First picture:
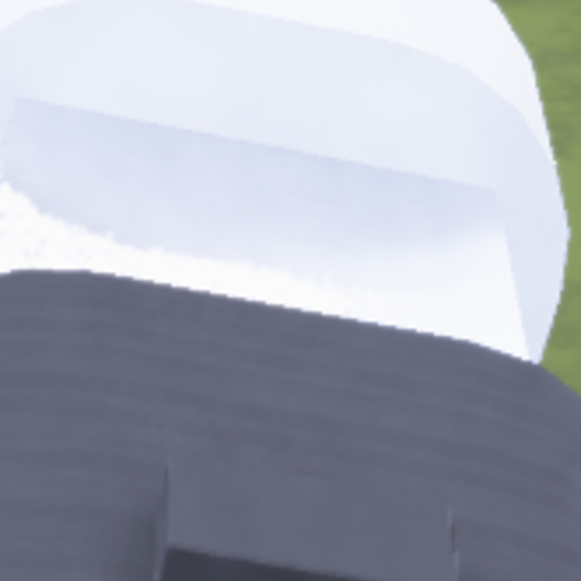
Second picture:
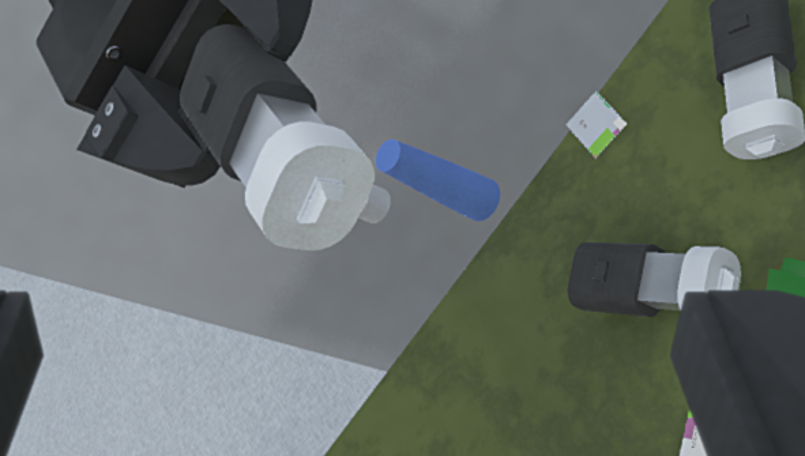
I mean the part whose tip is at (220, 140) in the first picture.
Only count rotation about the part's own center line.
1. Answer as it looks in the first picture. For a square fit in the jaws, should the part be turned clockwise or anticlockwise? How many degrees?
anticlockwise, 12°
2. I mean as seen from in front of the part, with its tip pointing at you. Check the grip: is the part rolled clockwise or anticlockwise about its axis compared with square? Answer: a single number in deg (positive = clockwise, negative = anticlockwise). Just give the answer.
-12
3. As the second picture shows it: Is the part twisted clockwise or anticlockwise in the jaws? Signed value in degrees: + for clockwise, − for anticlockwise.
-12
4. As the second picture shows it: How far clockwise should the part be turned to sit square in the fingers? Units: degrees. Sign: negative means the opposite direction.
12
